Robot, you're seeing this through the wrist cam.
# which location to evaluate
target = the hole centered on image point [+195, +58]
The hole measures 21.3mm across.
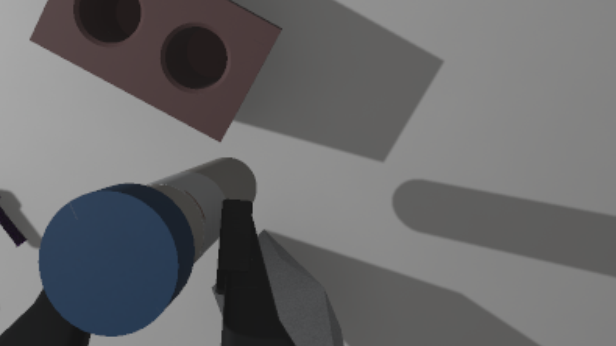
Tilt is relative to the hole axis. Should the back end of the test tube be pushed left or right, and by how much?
Right, 6°
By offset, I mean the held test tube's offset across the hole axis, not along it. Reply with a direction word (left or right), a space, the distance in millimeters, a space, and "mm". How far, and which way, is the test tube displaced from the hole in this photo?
right 11.2 mm
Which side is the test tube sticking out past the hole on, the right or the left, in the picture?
right
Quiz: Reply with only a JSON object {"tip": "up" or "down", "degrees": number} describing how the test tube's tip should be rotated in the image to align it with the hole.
{"tip": "up", "degrees": 9}
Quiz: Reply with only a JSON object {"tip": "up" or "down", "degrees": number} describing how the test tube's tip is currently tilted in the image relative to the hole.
{"tip": "down", "degrees": 9}
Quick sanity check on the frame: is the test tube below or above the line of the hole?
Below
